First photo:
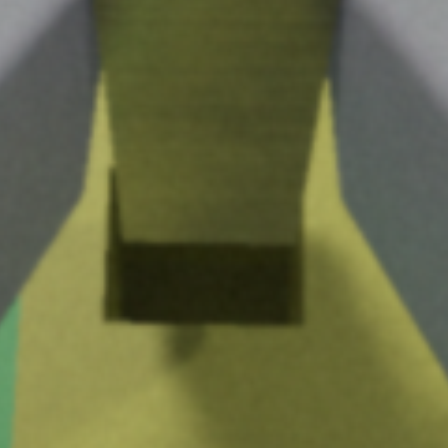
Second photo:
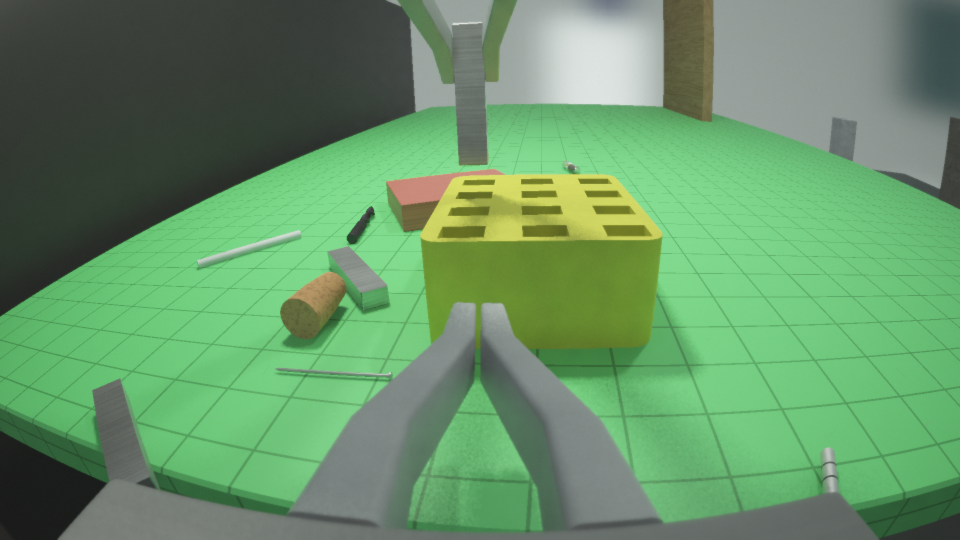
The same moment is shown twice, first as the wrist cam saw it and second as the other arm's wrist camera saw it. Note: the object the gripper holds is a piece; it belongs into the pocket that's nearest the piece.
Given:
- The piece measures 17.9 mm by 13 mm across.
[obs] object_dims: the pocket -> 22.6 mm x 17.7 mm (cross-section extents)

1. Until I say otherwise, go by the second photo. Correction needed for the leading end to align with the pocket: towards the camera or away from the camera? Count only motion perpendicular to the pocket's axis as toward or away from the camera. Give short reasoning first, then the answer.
The second photo: leading end at [474, 163], pocket at [474, 195]
The first photo: leading end at [210, 182], pocket at [205, 245]
Let g be the gap along the axis, d the offset away from the second photo's camera, and s the offset to the right in the second photo
s ≈ 0.7 mm
In the second photo it looks 19.9 mm out along the axis: 0.97 g + 0.25 d = 19.9
In the first photo it looks 6.4 mm out along the axis: 0.23 g + 0.97 d + 0.08 s = 6.4
Solving: g = 20.1 mm, d = 1.8 mm
=> Towards

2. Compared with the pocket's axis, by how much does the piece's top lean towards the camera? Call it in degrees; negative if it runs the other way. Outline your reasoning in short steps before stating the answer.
If it were straight, the piece would be seen about 79° from end-on
It's seen about 79° from end-on
Its top leans 79 - 79 = 0°
=> 0

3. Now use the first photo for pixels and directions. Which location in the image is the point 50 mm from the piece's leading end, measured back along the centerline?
[214, 25]

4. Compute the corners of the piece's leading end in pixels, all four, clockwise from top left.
[133, 126], [289, 129], [289, 239], [130, 236]

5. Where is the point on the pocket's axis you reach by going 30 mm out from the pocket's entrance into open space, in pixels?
[205, 174]

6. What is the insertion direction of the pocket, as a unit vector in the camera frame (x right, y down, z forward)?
[-0.01, 0.47, 0.88]

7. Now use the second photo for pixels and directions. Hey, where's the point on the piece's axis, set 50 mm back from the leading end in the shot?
[470, 84]

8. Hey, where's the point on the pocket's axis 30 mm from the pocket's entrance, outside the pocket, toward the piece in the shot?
[472, 148]

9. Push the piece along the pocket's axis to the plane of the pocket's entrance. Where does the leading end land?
[475, 194]

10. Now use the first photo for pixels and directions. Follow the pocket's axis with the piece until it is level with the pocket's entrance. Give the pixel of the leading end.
[209, 228]

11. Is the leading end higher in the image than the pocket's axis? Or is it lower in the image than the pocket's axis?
Higher
